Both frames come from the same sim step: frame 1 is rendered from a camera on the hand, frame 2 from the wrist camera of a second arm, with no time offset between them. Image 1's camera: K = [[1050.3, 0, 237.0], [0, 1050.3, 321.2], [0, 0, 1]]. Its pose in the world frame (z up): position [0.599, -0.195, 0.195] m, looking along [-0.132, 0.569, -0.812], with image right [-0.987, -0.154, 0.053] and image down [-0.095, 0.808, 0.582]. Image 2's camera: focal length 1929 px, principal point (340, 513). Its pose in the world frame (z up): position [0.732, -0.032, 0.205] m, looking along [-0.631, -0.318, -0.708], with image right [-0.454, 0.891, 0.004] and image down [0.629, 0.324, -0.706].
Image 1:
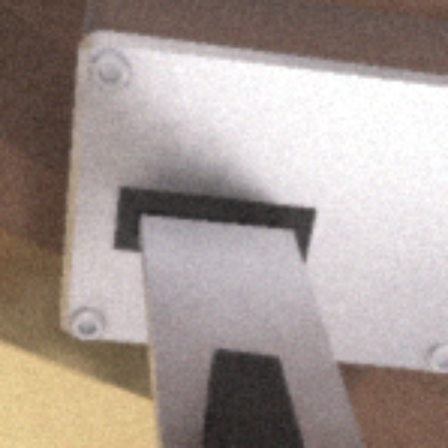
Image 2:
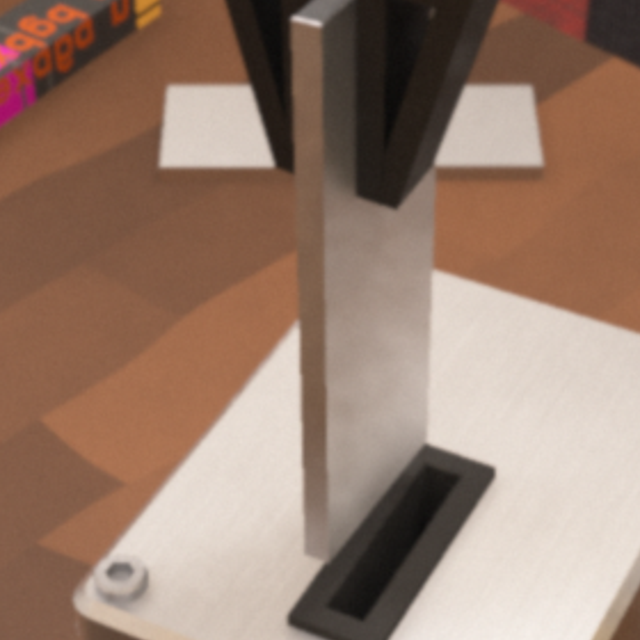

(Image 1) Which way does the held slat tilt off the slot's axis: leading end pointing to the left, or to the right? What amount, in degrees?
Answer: left, 4°
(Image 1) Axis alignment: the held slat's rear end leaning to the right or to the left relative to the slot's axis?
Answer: right
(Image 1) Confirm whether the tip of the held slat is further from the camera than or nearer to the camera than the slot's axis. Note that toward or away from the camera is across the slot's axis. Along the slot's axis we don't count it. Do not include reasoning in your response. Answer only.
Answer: nearer
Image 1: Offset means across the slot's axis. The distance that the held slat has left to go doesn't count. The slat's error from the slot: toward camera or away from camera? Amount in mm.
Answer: Toward camera, 3.7 mm.
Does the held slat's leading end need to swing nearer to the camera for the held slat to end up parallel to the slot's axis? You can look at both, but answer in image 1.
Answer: yes
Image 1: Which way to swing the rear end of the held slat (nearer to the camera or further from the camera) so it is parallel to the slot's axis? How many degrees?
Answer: further, 2°
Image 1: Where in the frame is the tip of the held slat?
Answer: (216, 230)
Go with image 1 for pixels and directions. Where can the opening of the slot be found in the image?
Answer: (214, 231)
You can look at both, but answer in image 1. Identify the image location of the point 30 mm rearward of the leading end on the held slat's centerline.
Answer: (236, 327)
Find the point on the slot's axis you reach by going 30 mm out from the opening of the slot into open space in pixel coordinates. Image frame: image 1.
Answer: (221, 330)
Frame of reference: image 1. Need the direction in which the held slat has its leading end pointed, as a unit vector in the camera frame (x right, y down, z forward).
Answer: [-0.12, -0.55, 0.83]
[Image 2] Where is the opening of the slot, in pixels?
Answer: (395, 538)
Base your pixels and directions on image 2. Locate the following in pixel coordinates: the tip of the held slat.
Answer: (368, 496)
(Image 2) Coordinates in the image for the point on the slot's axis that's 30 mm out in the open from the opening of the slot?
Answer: (402, 354)
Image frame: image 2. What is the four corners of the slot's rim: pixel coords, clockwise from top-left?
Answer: (425, 462), (461, 475), (363, 620), (325, 606)
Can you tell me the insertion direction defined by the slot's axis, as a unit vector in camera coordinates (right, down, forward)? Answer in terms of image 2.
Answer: [0.00, 0.71, 0.71]
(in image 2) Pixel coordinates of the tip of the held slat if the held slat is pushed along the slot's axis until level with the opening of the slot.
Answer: (367, 530)
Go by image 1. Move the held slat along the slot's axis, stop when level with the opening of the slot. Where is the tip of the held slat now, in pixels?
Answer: (215, 213)
